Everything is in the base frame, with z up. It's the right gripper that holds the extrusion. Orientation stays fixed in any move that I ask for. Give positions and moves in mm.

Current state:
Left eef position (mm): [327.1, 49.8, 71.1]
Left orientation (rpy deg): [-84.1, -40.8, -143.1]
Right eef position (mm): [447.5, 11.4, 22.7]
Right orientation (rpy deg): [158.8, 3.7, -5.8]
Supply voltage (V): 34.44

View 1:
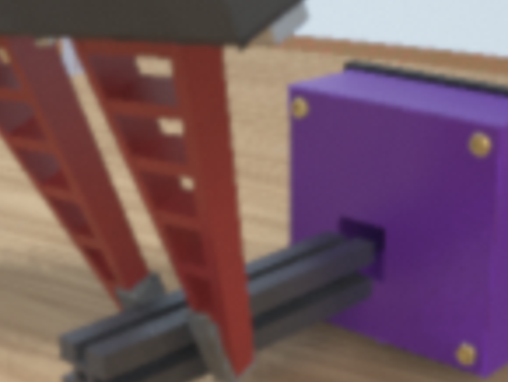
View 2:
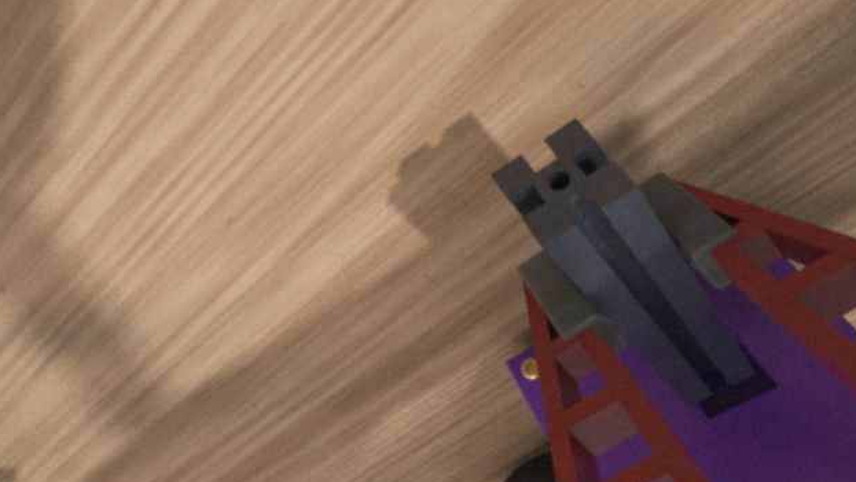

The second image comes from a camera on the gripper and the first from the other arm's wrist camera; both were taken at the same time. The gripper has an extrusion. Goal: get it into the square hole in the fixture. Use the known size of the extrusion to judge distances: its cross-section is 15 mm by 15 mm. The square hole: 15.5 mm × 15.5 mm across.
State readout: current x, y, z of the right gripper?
[447.5, 11.4, 22.7]
